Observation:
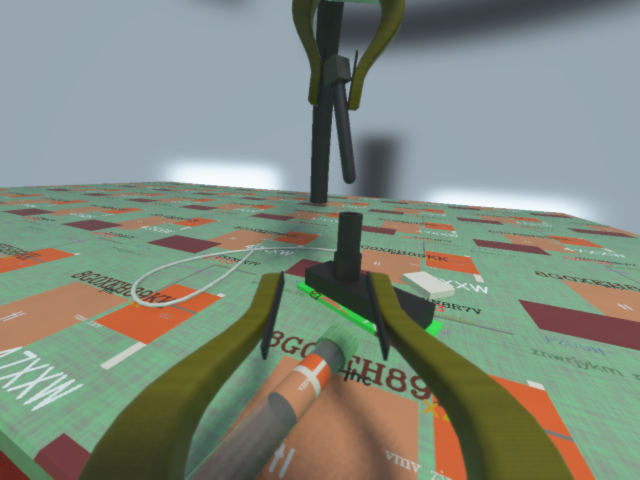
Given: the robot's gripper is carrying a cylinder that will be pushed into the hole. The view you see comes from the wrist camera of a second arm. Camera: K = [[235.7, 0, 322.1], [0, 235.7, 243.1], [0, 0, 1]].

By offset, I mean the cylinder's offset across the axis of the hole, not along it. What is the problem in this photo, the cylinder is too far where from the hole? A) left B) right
A
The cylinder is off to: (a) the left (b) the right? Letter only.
a
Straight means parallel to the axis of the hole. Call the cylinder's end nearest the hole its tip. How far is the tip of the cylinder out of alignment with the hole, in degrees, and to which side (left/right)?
11 degrees, right
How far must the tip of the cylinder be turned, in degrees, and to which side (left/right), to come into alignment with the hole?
11 degrees, left
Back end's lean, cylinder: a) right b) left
b
